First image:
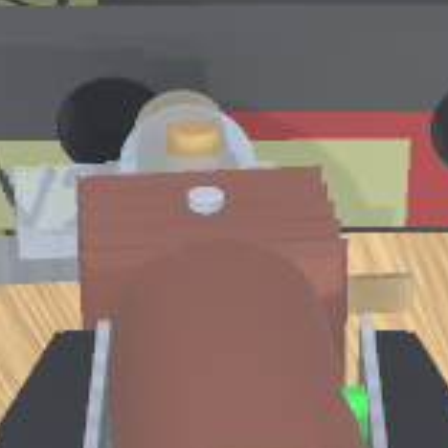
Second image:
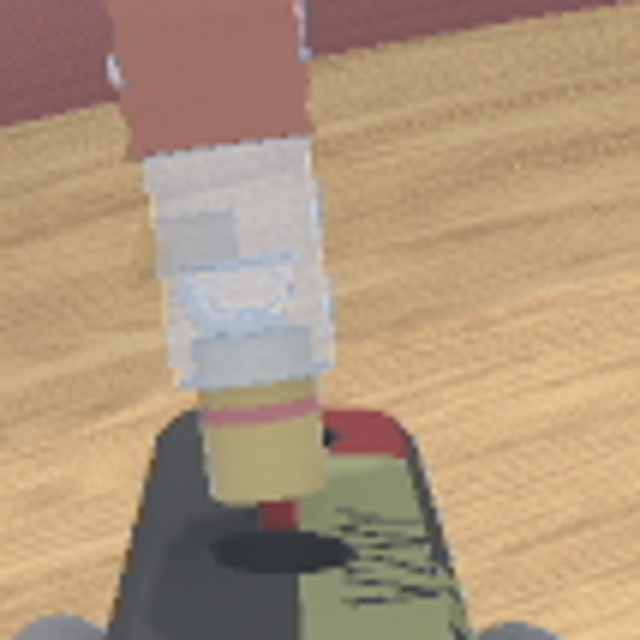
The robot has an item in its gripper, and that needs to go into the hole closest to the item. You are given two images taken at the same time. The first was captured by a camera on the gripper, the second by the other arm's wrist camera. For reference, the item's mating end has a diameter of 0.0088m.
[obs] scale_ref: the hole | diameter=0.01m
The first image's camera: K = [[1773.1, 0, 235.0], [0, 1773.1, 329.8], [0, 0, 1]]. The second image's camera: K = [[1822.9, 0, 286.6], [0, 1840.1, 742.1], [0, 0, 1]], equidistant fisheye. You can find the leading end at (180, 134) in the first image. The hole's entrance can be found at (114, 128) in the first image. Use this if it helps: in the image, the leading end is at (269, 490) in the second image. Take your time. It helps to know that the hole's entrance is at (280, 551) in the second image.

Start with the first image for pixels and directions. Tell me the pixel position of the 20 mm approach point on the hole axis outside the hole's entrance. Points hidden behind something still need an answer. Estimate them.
(101, 243)
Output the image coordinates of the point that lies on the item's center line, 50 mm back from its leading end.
(227, 397)
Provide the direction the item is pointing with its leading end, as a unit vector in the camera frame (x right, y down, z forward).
[-0.09, -0.45, 0.89]
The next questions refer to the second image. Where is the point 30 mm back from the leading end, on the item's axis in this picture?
(216, 85)
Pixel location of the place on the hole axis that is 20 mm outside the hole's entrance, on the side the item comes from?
(285, 271)
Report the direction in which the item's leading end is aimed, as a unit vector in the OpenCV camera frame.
[0.13, 0.94, 0.31]
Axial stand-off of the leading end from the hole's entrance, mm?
3 mm
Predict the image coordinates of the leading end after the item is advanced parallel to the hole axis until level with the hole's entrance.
(269, 526)
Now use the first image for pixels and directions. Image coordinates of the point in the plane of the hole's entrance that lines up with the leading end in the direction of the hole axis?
(181, 120)
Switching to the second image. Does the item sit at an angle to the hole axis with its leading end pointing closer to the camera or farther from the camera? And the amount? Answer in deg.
closer, 5 deg
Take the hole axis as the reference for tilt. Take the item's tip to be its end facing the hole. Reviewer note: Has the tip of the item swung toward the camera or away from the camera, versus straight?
The tip has swung 5° toward the camera.
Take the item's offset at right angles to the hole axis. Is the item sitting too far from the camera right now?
Yes
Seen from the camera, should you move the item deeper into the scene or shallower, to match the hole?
Shallower
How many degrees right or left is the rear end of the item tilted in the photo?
8° left.
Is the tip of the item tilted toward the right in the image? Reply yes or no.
yes
